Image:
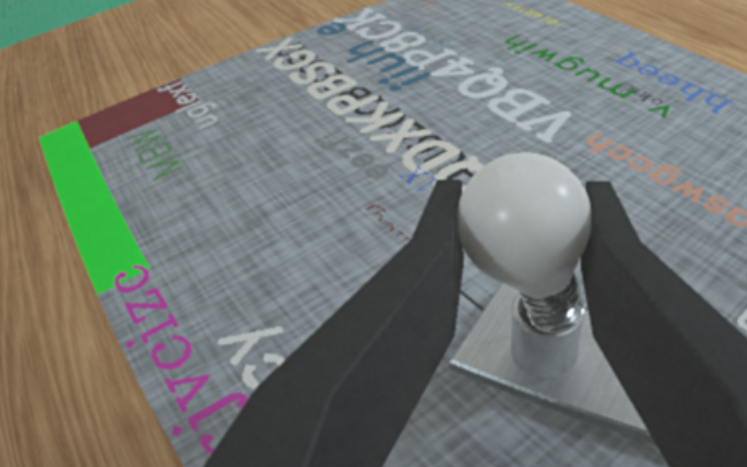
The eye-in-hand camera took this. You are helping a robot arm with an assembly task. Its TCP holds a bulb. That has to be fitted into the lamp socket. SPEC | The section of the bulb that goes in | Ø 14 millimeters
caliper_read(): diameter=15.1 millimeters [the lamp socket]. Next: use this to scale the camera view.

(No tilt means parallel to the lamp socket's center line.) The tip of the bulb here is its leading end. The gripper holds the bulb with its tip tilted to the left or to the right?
The tip is tilted to the right.
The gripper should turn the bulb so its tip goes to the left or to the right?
So the tip goes to the left.
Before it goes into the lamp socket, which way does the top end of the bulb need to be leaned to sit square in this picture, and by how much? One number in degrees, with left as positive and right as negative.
-17°
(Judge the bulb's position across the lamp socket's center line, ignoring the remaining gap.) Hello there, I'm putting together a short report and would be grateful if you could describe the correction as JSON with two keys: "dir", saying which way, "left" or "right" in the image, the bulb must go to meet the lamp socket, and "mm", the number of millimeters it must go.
{"dir": "left", "mm": 2.5}
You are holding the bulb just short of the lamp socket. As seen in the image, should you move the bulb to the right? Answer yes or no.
No
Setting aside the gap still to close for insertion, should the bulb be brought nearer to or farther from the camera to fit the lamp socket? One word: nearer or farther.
farther
